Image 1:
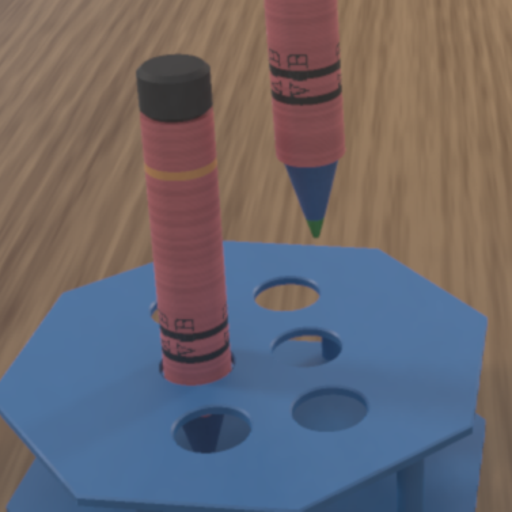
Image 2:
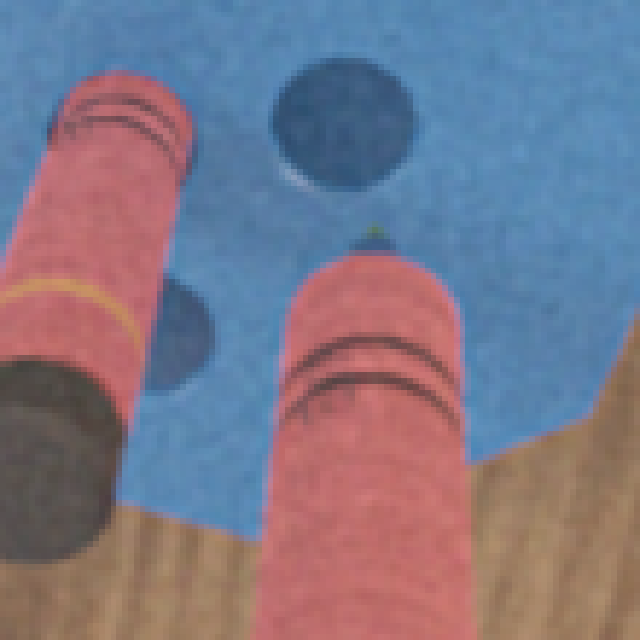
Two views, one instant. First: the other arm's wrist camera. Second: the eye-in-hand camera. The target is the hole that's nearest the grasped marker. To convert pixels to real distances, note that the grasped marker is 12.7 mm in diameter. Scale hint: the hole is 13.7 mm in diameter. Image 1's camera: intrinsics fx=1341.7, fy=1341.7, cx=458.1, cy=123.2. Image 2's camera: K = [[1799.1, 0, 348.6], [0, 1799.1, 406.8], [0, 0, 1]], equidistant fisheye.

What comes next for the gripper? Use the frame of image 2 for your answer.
Move the grasped marker 2.7 mm to the left. Then slide it straight in.
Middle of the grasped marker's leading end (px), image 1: (316, 236)
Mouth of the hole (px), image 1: (306, 346)
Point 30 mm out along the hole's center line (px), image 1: (300, 208)
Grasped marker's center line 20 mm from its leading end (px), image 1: (309, 140)
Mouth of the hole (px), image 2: (344, 127)
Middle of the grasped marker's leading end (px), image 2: (375, 231)
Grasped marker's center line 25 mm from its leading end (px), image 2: (371, 383)
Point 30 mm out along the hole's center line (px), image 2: (342, 268)
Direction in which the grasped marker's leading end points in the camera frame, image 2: [0.02, -0.51, 0.86]
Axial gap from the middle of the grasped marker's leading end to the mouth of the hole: 23.7 mm
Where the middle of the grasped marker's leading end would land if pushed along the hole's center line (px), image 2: (372, 125)
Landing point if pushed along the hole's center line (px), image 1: (320, 344)
